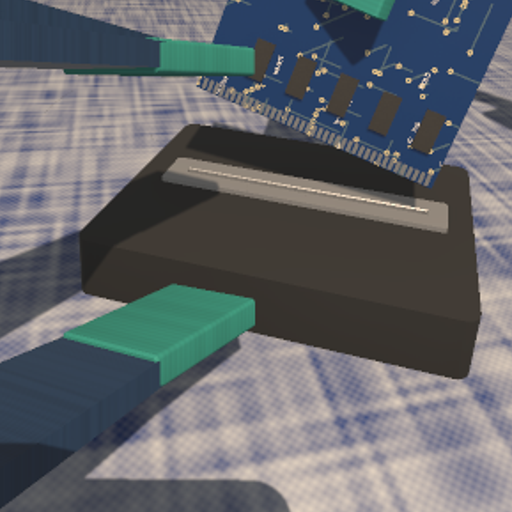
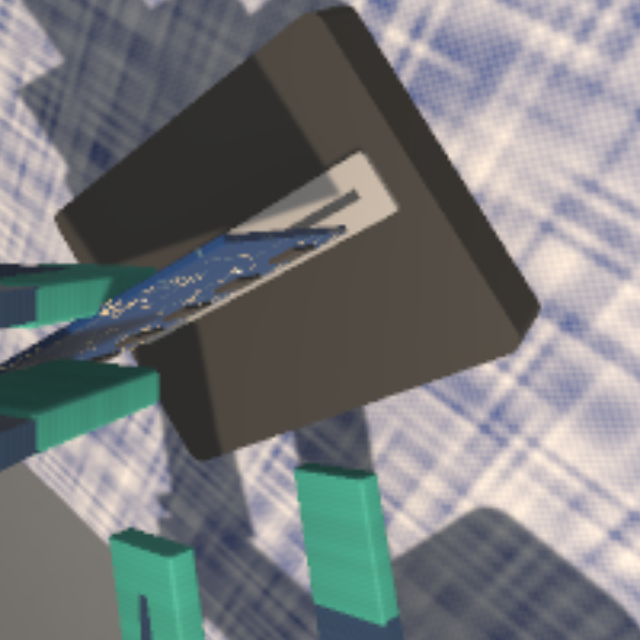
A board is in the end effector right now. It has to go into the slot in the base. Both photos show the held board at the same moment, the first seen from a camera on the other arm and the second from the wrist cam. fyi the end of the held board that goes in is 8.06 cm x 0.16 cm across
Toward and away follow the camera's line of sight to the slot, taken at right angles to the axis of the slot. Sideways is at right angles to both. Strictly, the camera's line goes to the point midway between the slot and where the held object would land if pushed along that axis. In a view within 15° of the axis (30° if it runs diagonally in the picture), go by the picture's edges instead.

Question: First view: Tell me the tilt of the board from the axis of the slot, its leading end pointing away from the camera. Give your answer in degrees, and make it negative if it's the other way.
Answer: -9
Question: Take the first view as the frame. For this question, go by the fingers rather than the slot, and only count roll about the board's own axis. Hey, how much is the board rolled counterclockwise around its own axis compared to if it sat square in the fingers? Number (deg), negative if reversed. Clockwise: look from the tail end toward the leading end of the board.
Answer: +28
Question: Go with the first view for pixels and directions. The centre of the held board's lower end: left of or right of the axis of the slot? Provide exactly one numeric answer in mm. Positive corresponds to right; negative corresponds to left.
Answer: +0.9
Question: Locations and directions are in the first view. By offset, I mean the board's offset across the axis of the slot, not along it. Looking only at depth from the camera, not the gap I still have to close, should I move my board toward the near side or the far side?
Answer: Toward the far side.
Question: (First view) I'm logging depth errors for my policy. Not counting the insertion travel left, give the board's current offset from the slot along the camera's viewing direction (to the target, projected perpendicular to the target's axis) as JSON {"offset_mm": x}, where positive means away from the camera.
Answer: {"offset_mm": -4.5}
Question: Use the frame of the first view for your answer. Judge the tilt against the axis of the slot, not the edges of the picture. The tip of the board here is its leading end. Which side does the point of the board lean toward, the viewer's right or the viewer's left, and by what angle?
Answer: The viewer's left, 17°
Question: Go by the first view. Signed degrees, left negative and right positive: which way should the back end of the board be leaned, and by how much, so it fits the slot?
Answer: -17°
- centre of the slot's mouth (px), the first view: (302, 190)
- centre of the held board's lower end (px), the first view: (310, 136)
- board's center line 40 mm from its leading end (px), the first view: (359, 18)
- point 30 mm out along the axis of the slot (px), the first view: (310, 107)
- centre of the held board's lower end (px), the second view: (203, 306)
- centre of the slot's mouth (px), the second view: (238, 261)
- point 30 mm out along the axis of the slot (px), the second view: (170, 305)
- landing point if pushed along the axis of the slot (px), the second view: (250, 273)
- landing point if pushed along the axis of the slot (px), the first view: (305, 197)
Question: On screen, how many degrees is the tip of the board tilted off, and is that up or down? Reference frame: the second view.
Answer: 10°, down
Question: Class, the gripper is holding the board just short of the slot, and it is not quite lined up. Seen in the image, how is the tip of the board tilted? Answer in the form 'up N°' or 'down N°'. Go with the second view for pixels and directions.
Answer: down 10°
